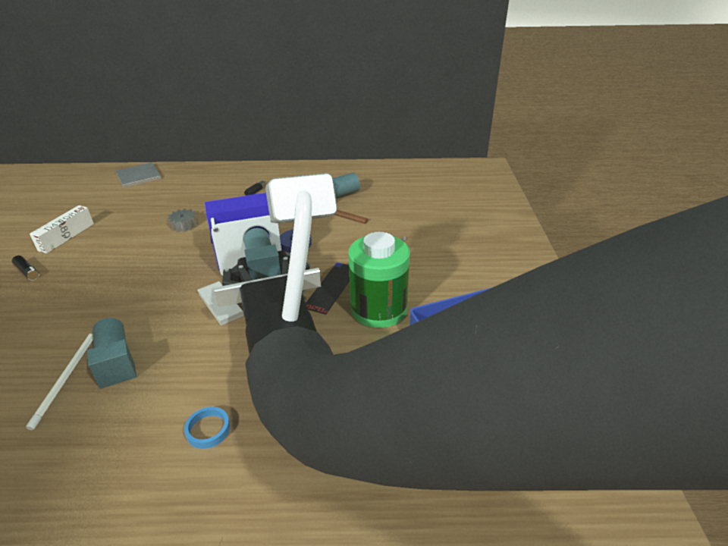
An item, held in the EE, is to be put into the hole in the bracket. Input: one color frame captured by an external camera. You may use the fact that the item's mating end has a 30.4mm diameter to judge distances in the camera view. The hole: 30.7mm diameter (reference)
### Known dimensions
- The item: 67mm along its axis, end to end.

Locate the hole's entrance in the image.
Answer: (257, 237)

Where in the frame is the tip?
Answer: (256, 239)

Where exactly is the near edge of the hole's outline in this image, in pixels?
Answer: (254, 226)

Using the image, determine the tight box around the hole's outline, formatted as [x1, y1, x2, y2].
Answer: [244, 226, 269, 248]

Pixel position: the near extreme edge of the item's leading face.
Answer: (253, 228)

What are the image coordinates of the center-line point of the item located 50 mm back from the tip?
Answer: (262, 262)

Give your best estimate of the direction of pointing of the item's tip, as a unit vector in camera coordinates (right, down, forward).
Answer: [-0.30, -0.57, 0.77]

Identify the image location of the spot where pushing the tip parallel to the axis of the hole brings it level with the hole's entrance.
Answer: (255, 236)

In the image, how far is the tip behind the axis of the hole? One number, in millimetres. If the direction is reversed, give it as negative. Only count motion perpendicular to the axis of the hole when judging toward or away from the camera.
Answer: -1.1

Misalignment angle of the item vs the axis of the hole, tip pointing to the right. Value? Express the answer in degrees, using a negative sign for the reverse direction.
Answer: 0

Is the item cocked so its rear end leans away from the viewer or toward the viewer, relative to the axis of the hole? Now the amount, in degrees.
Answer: 0°
